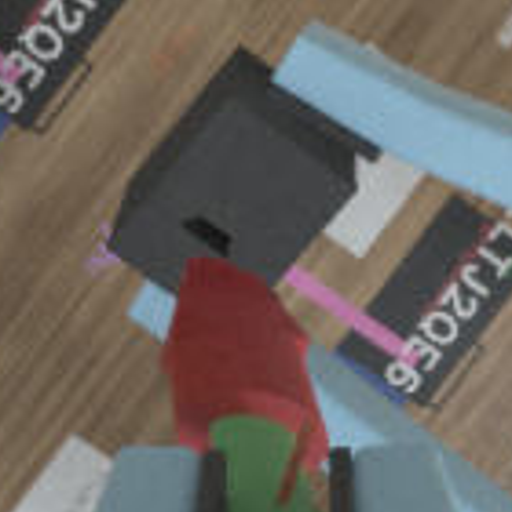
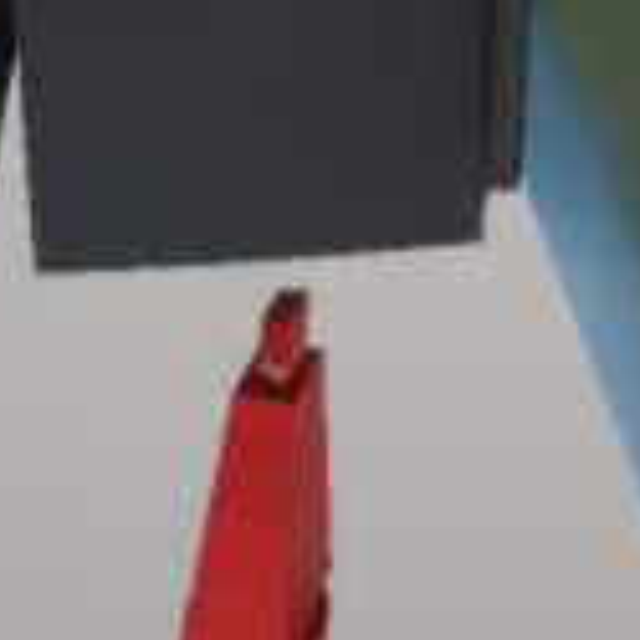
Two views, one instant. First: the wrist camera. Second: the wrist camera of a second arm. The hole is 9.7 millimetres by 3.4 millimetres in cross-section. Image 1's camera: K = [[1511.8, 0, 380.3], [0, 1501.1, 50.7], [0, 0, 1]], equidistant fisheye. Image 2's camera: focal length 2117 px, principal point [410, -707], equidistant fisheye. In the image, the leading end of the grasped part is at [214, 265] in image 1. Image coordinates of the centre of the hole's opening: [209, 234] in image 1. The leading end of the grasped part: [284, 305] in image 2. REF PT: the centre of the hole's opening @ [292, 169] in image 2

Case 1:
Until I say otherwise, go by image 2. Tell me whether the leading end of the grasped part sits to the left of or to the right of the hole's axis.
Left

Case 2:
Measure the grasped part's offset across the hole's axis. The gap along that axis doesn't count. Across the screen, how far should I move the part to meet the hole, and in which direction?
0.9 mm to the right

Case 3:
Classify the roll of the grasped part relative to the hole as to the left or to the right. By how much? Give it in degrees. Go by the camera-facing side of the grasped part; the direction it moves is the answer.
Left, 20°

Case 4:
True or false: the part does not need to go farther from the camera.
False

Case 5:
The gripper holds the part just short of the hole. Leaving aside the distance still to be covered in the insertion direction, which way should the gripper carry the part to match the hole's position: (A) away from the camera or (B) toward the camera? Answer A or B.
A

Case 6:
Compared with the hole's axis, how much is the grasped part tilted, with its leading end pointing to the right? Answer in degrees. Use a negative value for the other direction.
+6

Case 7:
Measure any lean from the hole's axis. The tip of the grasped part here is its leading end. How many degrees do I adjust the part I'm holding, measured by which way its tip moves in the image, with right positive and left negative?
-6°

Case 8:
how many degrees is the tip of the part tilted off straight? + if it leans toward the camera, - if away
-6°

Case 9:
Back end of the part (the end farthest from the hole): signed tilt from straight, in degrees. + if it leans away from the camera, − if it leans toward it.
-6°

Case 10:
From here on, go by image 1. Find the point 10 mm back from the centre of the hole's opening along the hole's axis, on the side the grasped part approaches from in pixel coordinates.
[204, 260]

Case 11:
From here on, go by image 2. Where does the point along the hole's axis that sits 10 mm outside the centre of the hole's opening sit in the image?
[295, 275]

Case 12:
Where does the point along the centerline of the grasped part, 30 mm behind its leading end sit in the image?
[257, 605]

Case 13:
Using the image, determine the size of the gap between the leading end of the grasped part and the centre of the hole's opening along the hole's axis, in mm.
12.0 mm

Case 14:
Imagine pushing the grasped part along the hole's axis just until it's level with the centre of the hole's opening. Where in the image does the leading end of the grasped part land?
[280, 178]

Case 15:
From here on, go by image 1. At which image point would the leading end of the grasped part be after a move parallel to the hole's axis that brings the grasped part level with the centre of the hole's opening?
[219, 234]

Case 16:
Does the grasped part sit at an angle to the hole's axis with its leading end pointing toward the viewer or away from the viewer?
Away
